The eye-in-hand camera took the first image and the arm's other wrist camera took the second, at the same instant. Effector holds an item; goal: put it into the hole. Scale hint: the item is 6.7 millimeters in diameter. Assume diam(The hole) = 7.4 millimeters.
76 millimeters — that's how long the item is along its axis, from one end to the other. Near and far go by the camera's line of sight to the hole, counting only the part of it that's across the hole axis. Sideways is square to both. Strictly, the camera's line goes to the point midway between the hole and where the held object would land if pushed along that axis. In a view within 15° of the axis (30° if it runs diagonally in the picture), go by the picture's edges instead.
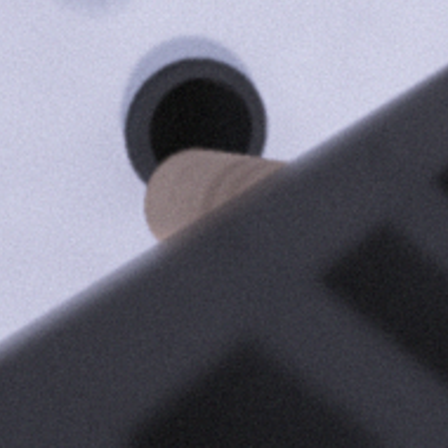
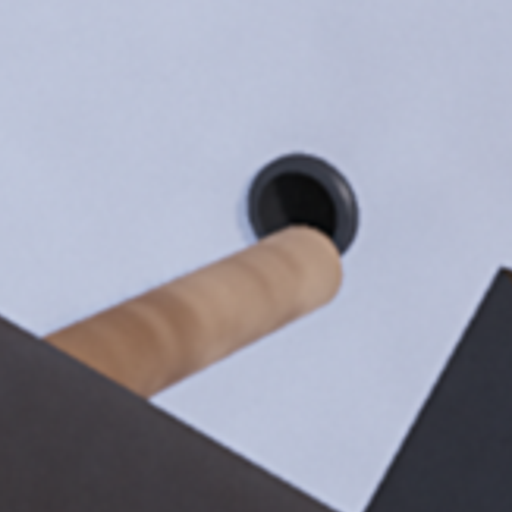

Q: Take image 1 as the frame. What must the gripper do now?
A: Move the item 0.0046 m toward the top of the picture and 0.0021 m further from the camera. Then slide it straight in.
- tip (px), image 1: (194, 202)
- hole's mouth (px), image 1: (201, 131)
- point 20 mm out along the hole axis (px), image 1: (316, 151)
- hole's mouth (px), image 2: (296, 213)
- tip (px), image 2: (303, 268)
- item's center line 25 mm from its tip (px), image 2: (118, 357)
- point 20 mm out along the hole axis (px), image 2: (169, 272)
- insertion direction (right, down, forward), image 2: [0.68, -0.20, 0.71]
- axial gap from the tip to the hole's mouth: 0.0078 m
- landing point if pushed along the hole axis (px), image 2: (348, 245)
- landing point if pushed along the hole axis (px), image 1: (155, 191)
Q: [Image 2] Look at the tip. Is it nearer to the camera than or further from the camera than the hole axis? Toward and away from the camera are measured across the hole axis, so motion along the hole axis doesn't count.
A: nearer
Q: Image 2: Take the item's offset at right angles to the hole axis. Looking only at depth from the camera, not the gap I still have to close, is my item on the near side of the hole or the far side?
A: It's on the near side.
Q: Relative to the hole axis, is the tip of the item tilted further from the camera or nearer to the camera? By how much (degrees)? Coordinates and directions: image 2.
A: nearer, 1°
